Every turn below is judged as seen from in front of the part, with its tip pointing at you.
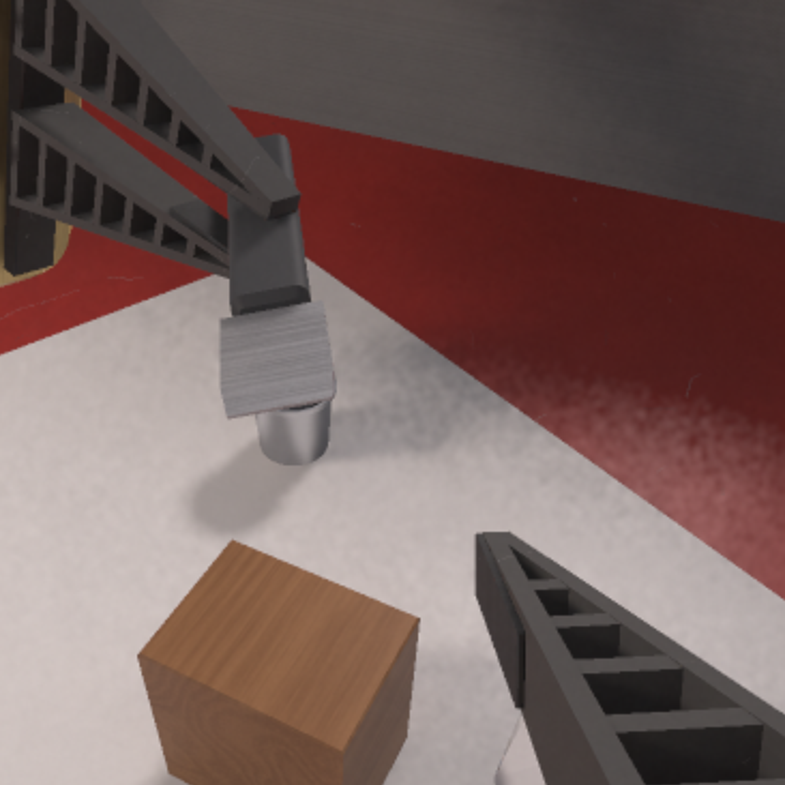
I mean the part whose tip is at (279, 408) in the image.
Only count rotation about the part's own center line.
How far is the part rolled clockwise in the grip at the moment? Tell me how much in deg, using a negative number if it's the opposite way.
-24.3

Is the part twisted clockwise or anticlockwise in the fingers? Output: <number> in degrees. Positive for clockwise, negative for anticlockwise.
-24.3
